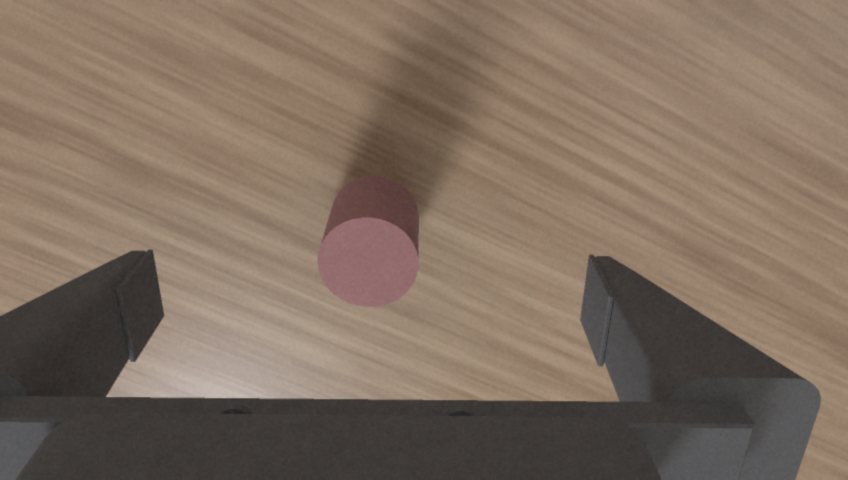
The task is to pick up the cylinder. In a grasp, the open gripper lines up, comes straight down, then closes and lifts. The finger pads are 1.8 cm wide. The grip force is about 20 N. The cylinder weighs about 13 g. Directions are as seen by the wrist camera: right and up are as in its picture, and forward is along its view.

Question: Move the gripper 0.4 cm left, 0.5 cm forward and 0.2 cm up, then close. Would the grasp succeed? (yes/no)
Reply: no

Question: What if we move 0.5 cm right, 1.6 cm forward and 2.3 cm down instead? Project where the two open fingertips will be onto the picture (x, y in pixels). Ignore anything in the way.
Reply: [204, 370] and [590, 374]

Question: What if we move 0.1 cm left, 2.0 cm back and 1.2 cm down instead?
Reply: [114, 346] and [600, 351]

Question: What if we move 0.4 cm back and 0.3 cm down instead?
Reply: [152, 299] and [588, 304]
